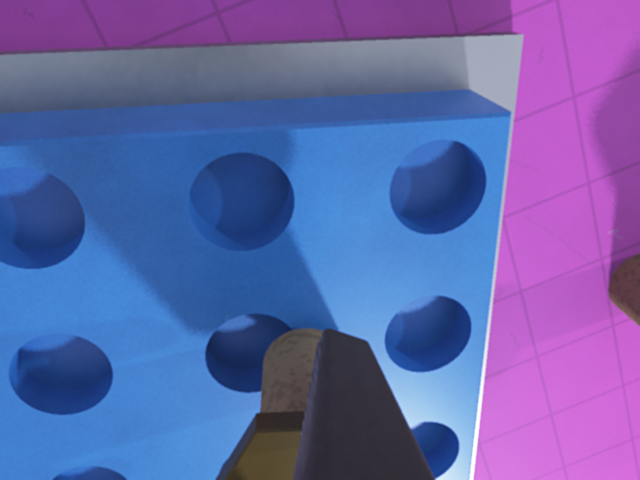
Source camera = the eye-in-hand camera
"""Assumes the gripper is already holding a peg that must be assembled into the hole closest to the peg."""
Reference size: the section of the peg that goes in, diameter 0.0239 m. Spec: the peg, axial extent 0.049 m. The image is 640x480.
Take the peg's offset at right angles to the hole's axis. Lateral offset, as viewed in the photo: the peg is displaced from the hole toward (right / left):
Right
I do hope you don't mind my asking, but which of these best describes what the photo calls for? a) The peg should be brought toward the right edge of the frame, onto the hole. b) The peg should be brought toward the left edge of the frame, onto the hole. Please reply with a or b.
b
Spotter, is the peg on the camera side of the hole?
No
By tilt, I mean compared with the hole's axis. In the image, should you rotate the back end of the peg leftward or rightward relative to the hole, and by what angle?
Rightward, 7°
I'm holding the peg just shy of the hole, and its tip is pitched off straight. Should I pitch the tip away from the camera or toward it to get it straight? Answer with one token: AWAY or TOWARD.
TOWARD
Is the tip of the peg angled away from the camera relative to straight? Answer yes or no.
yes
